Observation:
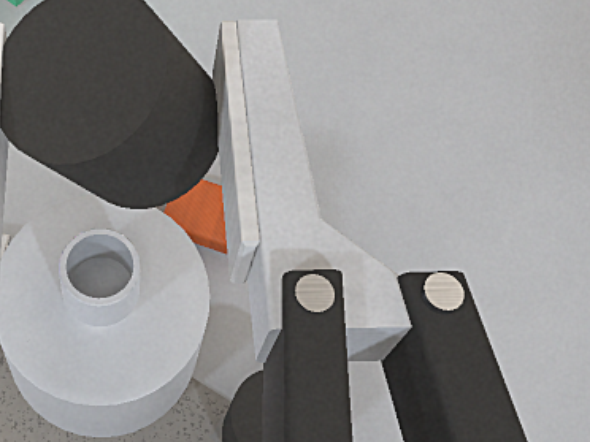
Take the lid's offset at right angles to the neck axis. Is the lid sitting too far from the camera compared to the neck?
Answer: No

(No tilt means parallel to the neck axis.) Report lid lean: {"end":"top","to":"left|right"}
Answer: {"end":"top","to":"left"}

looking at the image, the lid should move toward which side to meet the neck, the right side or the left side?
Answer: the left side

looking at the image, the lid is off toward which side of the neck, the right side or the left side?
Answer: the right side

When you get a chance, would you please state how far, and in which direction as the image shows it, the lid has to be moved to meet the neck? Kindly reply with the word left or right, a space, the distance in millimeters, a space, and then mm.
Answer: left 9.2 mm

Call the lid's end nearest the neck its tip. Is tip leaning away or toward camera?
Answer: away

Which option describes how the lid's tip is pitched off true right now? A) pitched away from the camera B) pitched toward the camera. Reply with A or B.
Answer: A
